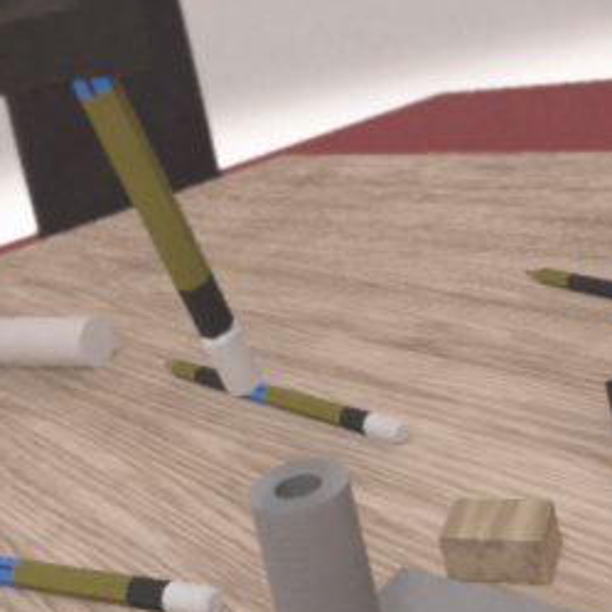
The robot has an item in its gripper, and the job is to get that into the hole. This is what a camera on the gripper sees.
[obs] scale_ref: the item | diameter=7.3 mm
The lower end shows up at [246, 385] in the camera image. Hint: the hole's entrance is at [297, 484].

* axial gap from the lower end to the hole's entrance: 0.020 m
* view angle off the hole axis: 64°
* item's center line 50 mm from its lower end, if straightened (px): [185, 131]
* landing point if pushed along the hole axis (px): [271, 487]
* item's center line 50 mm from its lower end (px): [137, 166]
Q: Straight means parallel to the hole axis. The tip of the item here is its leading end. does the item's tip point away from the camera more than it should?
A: yes
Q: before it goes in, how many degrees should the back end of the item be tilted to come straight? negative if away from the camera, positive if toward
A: -15°
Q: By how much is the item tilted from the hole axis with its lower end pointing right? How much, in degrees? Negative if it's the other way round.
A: 11
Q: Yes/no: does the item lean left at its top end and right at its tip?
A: yes
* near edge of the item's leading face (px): [249, 393]
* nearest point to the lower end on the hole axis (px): [273, 381]
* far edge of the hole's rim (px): [295, 473]
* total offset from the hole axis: 0.005 m
